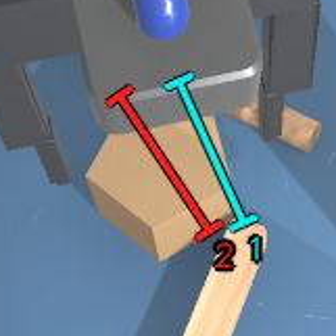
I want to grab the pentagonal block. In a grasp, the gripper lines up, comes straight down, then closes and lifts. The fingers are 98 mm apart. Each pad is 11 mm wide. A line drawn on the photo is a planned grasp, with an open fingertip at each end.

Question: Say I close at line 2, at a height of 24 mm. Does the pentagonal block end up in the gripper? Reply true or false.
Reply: true
